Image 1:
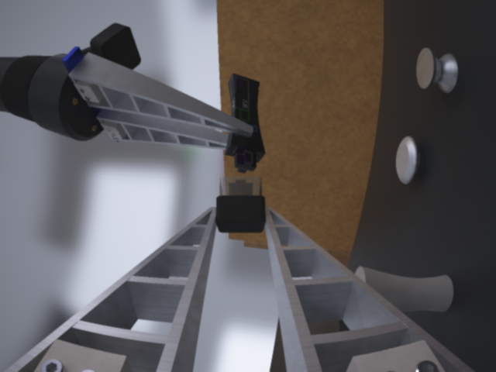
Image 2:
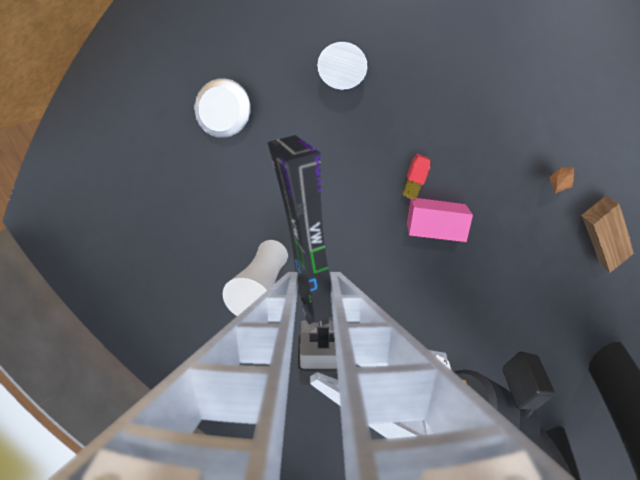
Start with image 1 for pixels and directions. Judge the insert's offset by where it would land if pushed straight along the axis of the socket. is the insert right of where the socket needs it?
yes
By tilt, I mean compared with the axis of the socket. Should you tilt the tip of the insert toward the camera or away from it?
away
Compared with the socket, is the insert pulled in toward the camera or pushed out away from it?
Pushed out
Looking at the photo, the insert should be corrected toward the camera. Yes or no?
Yes
